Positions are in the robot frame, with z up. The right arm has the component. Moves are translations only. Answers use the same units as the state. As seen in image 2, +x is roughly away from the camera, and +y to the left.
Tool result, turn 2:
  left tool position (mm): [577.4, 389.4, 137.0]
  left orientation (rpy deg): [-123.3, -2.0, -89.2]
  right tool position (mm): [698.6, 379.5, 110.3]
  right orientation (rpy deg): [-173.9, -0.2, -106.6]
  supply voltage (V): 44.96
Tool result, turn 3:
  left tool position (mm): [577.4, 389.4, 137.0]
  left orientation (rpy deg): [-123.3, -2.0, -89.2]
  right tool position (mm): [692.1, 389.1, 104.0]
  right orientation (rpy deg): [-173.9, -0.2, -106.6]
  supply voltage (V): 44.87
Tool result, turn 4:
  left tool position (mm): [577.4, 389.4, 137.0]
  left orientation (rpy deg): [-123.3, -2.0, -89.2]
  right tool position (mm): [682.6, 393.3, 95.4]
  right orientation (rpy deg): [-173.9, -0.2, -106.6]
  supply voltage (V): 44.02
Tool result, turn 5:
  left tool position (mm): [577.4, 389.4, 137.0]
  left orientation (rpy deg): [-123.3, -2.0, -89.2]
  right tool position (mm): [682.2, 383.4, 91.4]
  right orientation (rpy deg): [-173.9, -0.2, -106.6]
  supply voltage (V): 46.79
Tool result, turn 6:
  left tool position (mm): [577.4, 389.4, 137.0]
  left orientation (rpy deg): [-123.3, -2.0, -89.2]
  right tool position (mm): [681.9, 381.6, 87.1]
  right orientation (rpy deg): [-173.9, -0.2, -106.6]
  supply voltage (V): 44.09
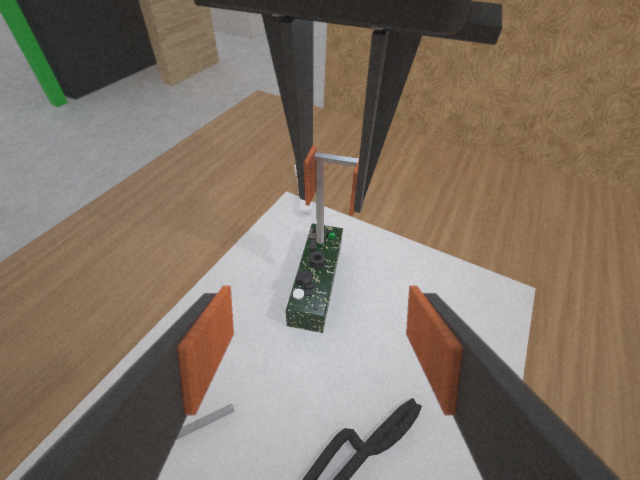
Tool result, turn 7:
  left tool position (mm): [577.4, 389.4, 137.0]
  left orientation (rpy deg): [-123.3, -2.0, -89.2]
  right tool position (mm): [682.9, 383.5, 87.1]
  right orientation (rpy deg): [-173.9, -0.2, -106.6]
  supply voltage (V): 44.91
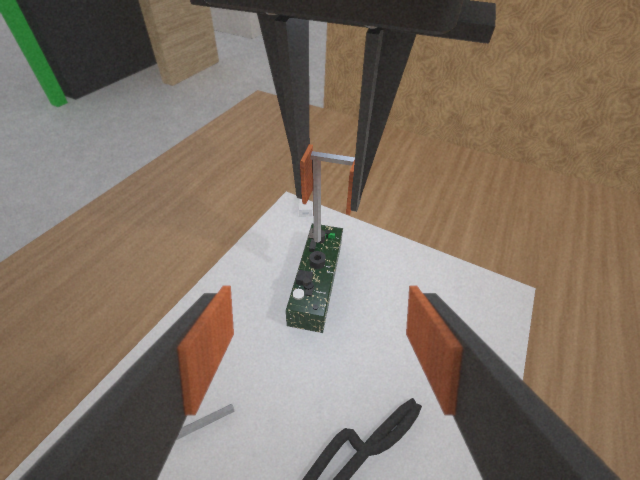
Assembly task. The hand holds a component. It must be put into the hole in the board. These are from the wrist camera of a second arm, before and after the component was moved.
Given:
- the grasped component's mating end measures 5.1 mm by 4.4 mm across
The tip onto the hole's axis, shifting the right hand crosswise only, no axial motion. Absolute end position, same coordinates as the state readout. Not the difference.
[687.2, 382.8, 87.1]
